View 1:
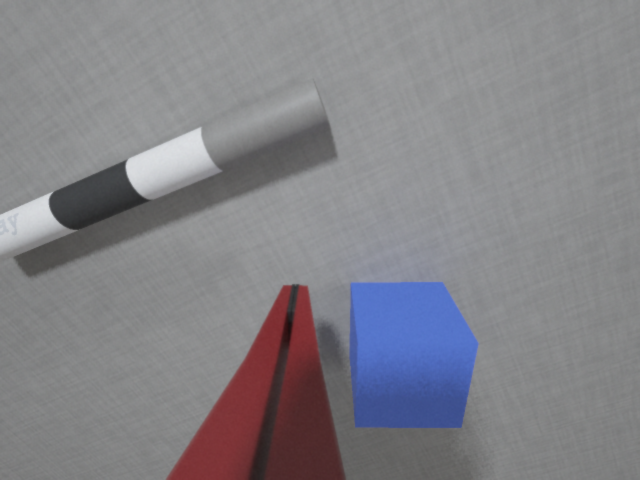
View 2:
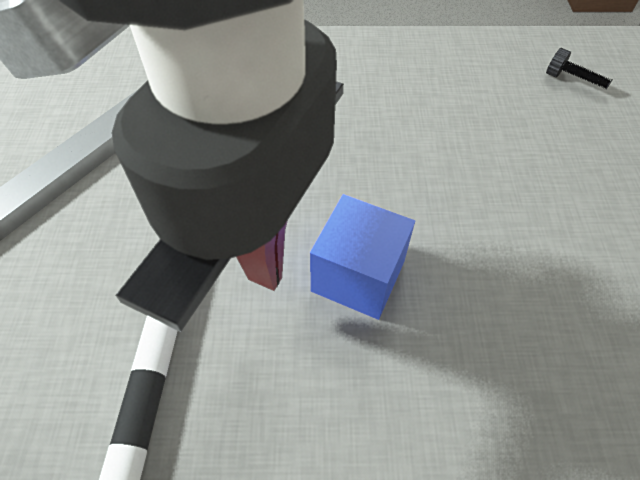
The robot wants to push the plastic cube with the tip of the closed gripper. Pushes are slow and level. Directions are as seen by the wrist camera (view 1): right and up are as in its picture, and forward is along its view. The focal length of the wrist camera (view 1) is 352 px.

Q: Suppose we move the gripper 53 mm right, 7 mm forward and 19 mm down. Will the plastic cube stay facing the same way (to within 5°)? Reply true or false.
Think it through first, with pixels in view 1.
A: The push goes from (296, 301) to (452, 352).
In view 1, it goes mostly right.
The center of mass is at (401, 349). Projected to the push's height, it's at (410, 379).
The push's line passes above the center of mass.
Pushing right, above the center of mass, turns it clockwise.
Answer: false
